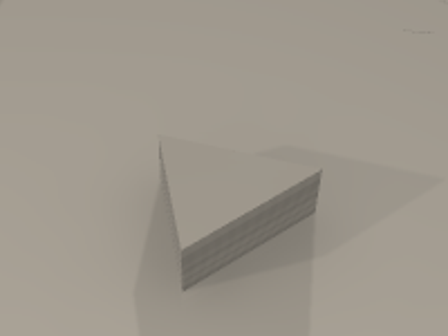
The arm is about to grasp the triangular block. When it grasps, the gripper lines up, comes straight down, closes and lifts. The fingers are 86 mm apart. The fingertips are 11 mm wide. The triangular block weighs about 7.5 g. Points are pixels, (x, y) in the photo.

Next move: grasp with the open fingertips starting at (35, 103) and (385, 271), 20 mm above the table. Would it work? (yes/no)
no
